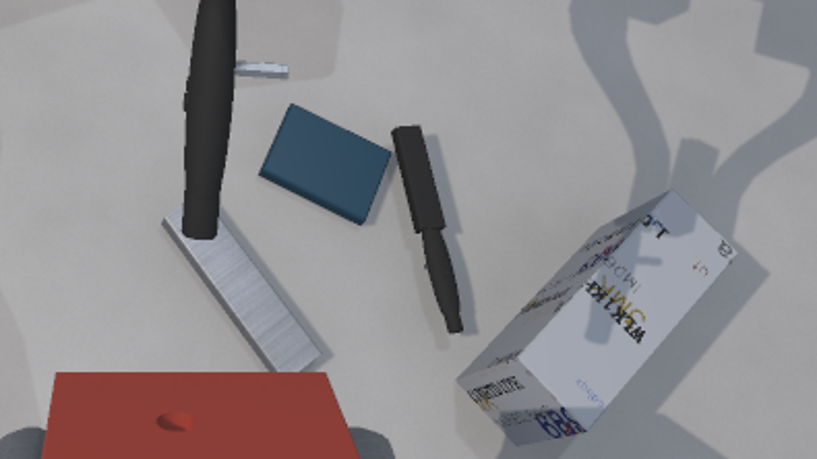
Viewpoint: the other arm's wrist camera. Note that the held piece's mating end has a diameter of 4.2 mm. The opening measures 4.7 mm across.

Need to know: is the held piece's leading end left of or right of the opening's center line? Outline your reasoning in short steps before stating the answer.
Leading end at (199, 236), opening at (176, 421)
Gap along the axis ≈ 21.6 mm
Pushed straight in, it lands at (197, 414)
Its miss has a component of 21.1 px right
Scale that way ≈ 8.58 px/mm
Offset = 21.1 / 8.58 = 2.5 mm
=> right
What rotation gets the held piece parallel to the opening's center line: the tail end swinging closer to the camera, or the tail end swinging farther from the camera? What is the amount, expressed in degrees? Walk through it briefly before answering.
Leading end at (199, 236)
20 mm back along its center line: (212, 63)
If it were straight, that would be at (200, 64)
The difference has a component of 1.7 px farther from the camera
At about 1.37 px/mm, that's 1.7 / 1.37 = 1.2 mm
Its tail end leans asin(1.2 / 20) = 3° that way, so its leading end points closer to the camera
=> 3 deg closer
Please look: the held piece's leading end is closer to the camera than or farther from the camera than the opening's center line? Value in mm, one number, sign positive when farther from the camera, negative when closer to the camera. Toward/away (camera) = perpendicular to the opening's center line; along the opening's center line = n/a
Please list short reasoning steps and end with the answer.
Leading end at (199, 236), opening at (176, 421)
Gap along the axis ≈ 21.6 mm
Pushed straight in, it lands at (197, 414)
Its miss has a component of 7.9 px farther from the camera
Scale that way ≈ 4.06 px/mm
Offset = 7.9 / 4.06 = 1.9 mm
=> +1.9
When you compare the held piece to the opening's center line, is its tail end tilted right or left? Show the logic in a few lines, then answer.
Leading end at (199, 236)
20 mm back along its center line: (212, 63)
If it were straight, that would be at (200, 64)
The difference has a component of 12.6 px right
At about 8.84 px/mm, that's 12.6 / 8.84 = 1.4 mm
Its tail end leans asin(1.4 / 20) = 4° that way, so its leading end points left
=> right
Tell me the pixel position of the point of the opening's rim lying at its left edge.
(156, 421)
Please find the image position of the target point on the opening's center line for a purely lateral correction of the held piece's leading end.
(177, 241)
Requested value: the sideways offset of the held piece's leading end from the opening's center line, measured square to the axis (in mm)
3.1
